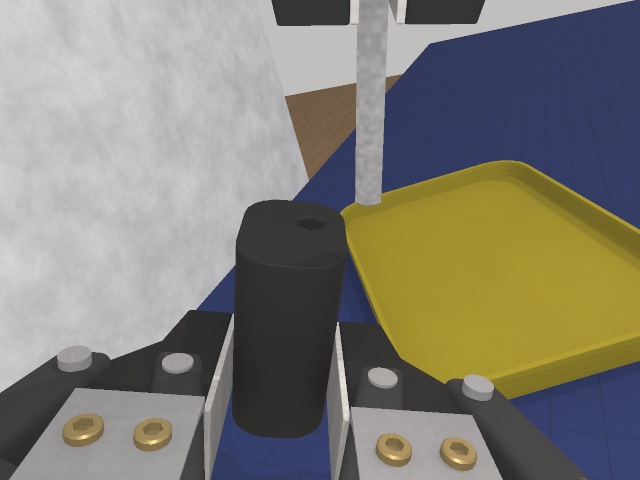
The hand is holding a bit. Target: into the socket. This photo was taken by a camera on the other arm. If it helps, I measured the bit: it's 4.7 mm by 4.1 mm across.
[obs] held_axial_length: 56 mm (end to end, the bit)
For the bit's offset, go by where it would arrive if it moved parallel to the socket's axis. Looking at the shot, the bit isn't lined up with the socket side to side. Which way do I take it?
Left

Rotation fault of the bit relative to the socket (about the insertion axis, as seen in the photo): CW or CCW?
CW

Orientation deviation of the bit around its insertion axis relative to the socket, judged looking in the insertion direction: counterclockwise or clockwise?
clockwise

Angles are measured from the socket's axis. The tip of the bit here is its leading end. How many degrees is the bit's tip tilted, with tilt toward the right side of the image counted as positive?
7°

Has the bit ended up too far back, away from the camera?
No

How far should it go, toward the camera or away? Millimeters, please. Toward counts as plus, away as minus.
-7.4 mm

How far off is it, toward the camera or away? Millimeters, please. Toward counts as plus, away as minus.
+7.4 mm
